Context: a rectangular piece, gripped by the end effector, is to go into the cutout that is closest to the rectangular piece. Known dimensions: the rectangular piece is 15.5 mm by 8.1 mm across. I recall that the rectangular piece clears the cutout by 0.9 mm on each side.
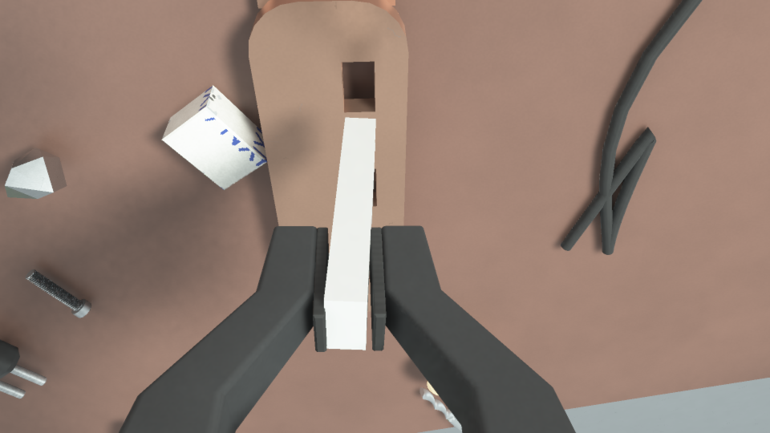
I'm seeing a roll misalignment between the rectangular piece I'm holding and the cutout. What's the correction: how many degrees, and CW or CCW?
2° CCW

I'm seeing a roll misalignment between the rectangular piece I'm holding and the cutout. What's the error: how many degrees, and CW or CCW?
2° CW

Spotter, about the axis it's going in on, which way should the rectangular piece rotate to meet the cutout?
Counterclockwise

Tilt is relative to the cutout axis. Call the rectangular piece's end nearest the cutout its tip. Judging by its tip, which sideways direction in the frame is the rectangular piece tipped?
Right

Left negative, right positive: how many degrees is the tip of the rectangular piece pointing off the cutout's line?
3°

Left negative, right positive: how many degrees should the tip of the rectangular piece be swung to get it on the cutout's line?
-3°

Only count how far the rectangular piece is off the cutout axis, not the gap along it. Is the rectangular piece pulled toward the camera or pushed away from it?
pushed

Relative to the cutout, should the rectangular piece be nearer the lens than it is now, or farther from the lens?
Nearer
